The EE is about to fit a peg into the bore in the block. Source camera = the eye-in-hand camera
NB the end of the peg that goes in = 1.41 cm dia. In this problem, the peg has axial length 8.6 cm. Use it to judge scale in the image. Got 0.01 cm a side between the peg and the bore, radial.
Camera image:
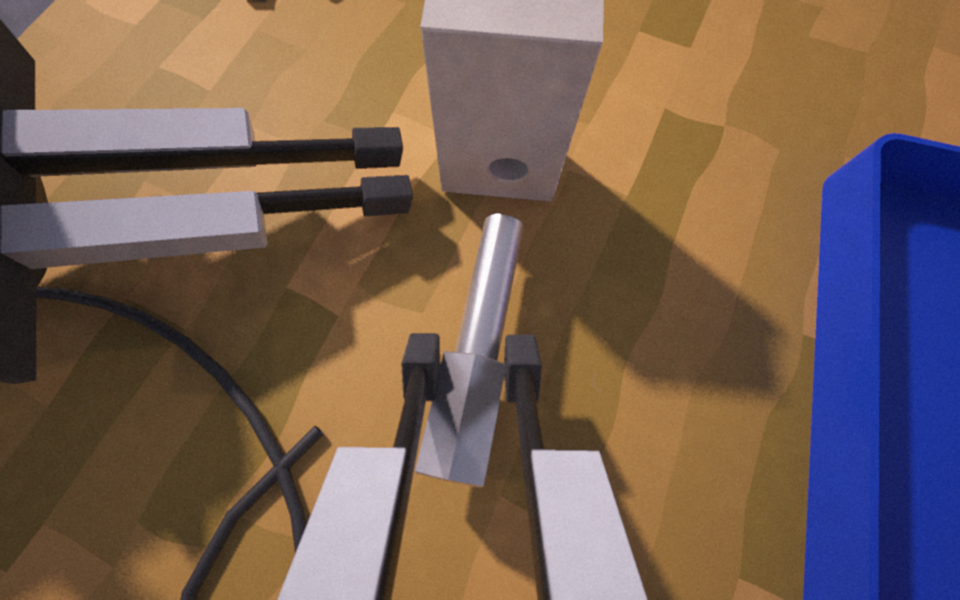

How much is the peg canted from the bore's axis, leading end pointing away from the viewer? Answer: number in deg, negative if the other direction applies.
1

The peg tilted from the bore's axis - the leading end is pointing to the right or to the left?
Right

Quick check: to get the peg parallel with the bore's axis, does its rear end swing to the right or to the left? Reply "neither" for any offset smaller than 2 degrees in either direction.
Right

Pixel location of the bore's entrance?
(508, 170)

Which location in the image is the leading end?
(504, 224)

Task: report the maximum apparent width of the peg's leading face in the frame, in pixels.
40

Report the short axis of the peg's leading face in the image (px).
19

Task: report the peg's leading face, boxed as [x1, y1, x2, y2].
[484, 214, 523, 234]

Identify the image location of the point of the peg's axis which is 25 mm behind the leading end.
(490, 290)

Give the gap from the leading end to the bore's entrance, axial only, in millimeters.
22

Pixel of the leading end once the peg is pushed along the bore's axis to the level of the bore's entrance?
(508, 172)
